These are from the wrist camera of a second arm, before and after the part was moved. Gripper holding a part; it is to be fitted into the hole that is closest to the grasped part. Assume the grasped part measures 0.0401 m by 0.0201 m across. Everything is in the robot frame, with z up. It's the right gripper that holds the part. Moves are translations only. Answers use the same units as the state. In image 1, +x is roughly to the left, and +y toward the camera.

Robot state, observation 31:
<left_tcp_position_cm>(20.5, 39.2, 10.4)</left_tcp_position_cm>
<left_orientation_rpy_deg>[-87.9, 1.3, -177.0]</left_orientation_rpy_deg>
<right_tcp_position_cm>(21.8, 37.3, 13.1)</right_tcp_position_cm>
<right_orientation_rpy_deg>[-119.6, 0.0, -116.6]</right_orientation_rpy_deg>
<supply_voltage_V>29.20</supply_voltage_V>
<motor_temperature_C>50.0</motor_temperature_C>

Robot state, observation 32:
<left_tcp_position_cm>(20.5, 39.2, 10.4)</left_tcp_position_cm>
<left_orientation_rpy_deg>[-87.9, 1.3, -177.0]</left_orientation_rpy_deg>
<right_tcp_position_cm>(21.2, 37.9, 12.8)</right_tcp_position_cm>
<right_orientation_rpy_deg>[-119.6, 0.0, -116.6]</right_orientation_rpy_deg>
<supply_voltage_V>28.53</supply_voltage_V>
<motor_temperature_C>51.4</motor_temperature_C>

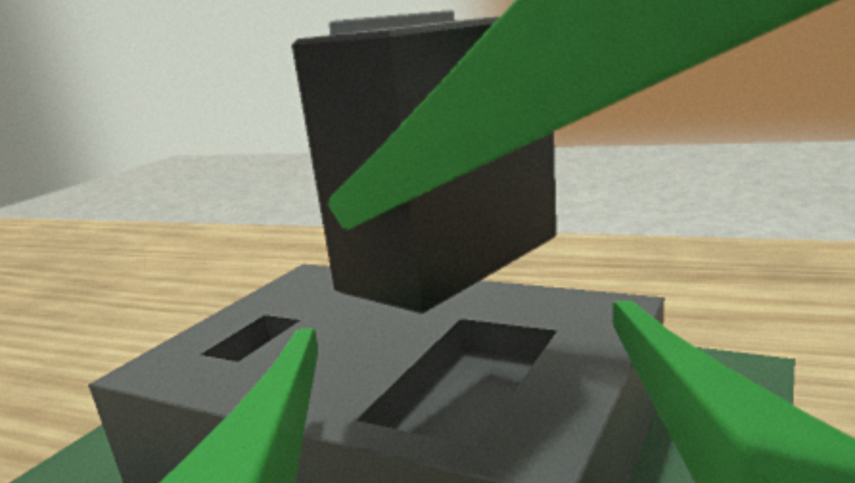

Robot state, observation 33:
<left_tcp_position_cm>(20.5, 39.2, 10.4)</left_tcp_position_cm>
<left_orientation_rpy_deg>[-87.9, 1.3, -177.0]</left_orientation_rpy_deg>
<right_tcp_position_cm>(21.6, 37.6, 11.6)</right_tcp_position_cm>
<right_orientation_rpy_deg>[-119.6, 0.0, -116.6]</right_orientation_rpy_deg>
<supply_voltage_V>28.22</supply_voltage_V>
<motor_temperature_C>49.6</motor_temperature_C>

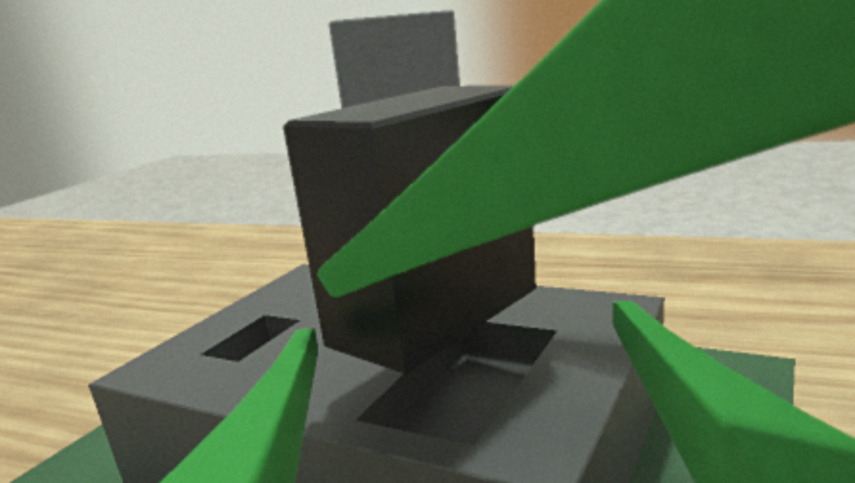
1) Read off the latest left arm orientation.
[-87.9, 1.3, -177.0]
